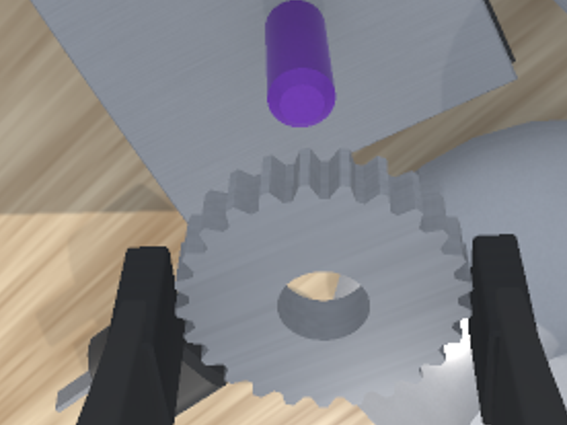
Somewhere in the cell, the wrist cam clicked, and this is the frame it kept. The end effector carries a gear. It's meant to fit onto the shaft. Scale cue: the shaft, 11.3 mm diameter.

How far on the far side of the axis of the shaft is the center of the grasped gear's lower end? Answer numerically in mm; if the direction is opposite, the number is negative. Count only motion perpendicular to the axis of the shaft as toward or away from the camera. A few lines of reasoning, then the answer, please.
Leading end at [323, 267], shaft at [302, 104]
Gap along the axis ≈ 42.8 mm
Pushed straight on, it lands at [306, 104]
Its miss has a component of 0.5 px farther from the camera
Scale that way ≈ 5.3 px/mm
Offset = 0.5 / 5.3 = 0.1 mm
Final answer: 0.1
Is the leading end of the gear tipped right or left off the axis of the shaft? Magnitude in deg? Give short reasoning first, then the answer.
Leading end at [323, 267]
10 mm back along its center line: [323, 319]
If it were straight, that would be at [329, 317]
The difference has a component of 5.9 px left
At about 8.13 px/mm, that's 5.9 / 8.13 = 0.7 mm
Its tail end leans asin(0.7 / 10) = 4° that way, so its leading end points right
Final answer: 4 deg right
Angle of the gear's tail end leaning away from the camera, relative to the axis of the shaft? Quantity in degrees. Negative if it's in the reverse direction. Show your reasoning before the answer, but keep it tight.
If it were straight, the gear would be seen about 39° from end-on
It's seen about 40° from end-on
Its tail end leans 40 - 39 = 1° farther from the camera, so its leading end points closer to the camera
Final answer: 1
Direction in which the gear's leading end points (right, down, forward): [-0.08, -0.64, 0.77]
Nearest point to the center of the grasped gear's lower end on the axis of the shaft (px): [318, 267]
